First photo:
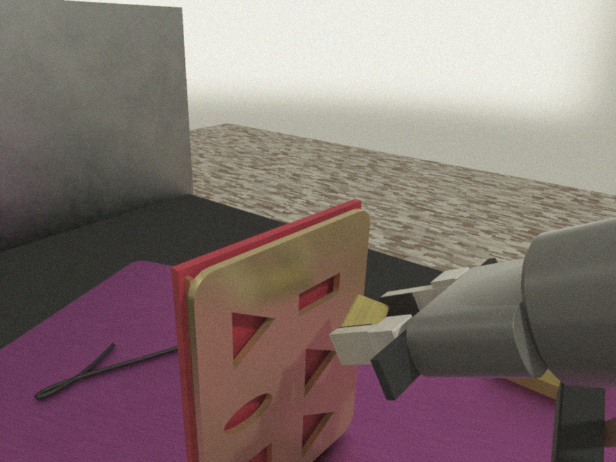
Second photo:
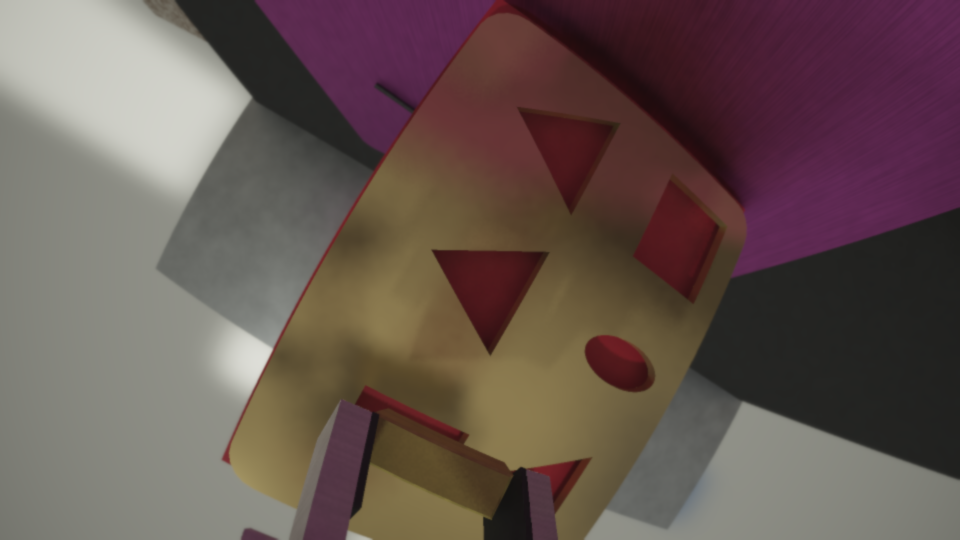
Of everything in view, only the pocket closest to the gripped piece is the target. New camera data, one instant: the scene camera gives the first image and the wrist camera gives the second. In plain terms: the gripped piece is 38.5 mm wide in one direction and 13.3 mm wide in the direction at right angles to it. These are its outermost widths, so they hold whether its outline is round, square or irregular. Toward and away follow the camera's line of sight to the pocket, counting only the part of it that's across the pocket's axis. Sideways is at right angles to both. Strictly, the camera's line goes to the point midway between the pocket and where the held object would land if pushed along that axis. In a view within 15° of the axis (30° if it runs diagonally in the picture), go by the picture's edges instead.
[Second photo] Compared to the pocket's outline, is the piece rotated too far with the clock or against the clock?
against
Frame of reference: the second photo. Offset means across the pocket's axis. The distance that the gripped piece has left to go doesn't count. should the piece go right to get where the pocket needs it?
no
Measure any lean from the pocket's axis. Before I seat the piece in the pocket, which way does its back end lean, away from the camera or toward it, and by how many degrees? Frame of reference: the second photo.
Toward the camera, by 22 degrees.
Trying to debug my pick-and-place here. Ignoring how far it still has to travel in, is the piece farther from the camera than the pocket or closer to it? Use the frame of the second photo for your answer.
Closer
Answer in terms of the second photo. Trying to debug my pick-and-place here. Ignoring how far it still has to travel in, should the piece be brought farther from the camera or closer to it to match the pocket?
Farther
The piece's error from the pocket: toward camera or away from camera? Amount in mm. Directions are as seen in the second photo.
Toward camera, 1.5 mm.
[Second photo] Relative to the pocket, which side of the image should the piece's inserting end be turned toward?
Left
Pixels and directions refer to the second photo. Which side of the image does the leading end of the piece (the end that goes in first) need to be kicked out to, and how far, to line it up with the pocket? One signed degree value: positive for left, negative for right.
7°
